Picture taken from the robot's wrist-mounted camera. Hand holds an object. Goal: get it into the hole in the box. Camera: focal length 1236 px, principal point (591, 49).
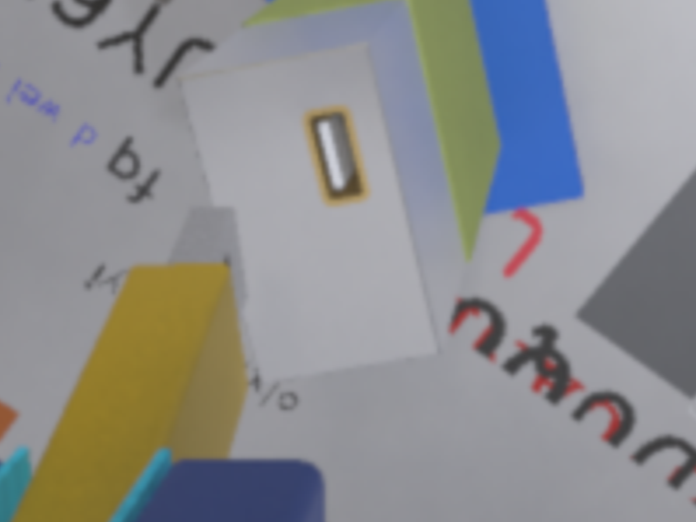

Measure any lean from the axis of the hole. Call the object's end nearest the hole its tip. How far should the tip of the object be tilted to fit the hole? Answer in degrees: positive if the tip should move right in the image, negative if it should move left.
+3°
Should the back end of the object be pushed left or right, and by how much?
Left, 3°
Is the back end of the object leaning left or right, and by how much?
Right, 3°
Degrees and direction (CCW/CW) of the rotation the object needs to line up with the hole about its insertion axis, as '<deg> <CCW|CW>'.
11 CCW
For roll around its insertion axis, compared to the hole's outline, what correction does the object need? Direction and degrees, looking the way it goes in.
Counterclockwise 11°
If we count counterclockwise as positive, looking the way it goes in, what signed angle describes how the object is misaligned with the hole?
-11°
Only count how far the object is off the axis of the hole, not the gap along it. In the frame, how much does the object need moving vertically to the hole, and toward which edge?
4.1 mm, toward the bottom edge
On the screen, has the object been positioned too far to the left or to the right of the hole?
It has been positioned too far to the left.
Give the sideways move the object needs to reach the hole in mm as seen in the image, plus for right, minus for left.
+2.7 mm
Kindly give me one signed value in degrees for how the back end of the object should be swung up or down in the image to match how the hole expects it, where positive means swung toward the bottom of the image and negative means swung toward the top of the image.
-14°
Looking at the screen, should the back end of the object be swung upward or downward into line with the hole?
upward
